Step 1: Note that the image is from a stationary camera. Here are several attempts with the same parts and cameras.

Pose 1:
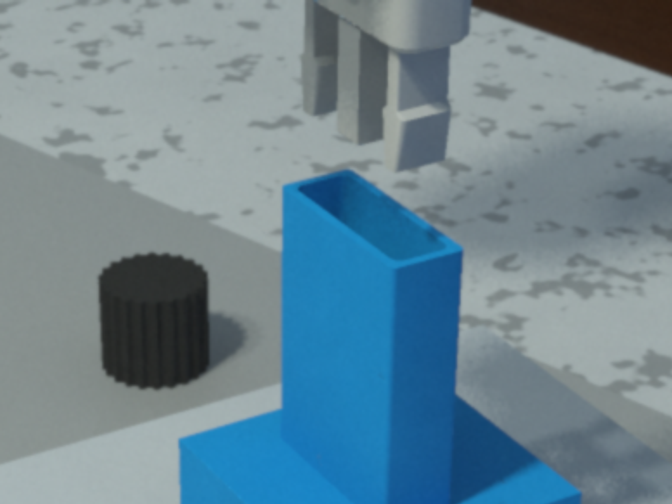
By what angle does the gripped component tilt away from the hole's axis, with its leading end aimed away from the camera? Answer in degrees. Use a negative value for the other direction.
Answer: 0.0
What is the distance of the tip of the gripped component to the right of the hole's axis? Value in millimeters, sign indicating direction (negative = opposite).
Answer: 0.0
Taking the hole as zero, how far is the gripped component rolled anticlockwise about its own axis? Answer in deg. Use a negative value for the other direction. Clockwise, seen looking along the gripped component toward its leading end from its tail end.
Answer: 0.0
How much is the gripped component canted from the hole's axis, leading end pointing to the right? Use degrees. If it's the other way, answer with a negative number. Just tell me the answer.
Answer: 0.0
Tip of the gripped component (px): [372, 134]
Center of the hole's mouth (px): [370, 216]
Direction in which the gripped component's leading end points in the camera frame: [0.02, 0.83, 0.55]

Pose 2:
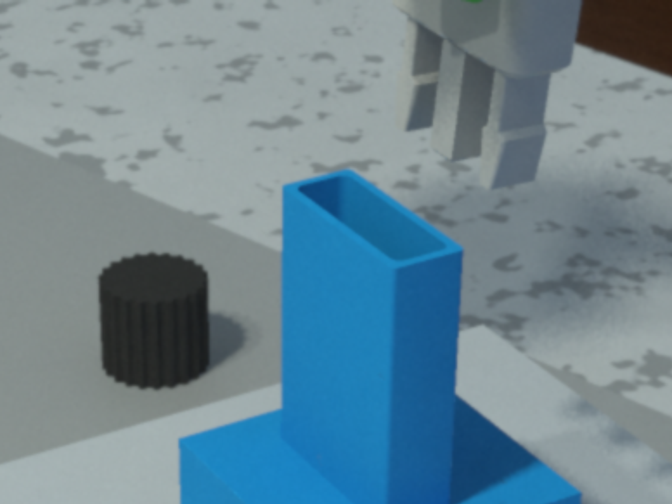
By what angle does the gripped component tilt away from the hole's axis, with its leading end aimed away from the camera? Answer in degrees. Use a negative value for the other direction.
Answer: -0.8
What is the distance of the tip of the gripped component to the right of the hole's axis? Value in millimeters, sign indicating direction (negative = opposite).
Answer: 12.0
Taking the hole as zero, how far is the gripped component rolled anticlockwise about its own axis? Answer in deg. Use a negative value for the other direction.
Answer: 1.4
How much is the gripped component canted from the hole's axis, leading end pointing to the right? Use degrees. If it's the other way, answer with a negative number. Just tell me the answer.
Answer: -4.3
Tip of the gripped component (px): [463, 152]
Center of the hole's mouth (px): [370, 216]
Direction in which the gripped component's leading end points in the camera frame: [-0.05, 0.83, 0.55]
